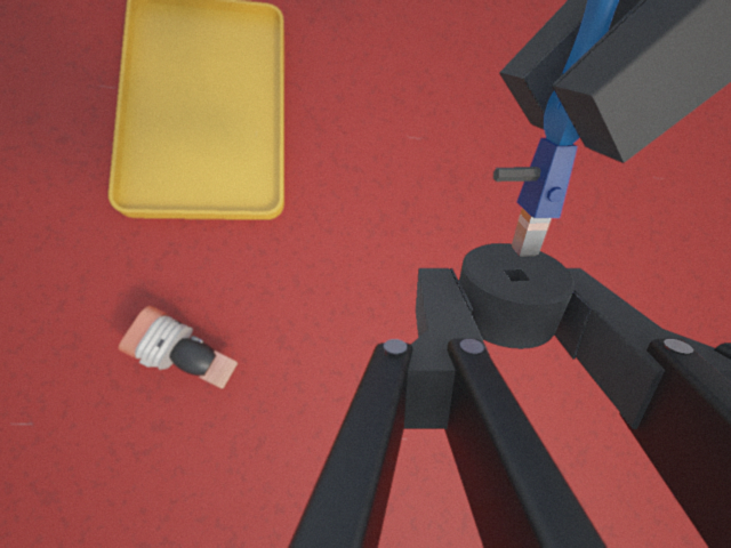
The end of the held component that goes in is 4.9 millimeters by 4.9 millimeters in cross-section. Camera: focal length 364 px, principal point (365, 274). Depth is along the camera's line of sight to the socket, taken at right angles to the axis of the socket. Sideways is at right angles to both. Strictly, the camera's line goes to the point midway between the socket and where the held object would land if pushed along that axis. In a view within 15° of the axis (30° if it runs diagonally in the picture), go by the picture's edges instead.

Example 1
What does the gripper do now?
It's lined up and straight, so push it straight in.

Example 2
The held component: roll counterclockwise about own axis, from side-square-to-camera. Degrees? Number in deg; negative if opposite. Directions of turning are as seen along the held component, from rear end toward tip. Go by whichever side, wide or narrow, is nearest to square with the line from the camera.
+33.4

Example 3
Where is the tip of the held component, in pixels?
(523, 252)

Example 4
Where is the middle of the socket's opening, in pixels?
(516, 274)

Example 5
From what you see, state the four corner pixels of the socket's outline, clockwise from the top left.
(503, 269), (521, 269), (530, 280), (511, 281)

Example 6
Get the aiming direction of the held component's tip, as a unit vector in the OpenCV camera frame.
[-0.02, 0.82, 0.58]

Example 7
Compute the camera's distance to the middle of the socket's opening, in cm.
10.4 cm

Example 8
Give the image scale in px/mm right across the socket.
4.1

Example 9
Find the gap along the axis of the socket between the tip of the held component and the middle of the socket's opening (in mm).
7.0 mm

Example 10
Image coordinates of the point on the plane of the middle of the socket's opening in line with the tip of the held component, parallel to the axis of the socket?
(516, 275)
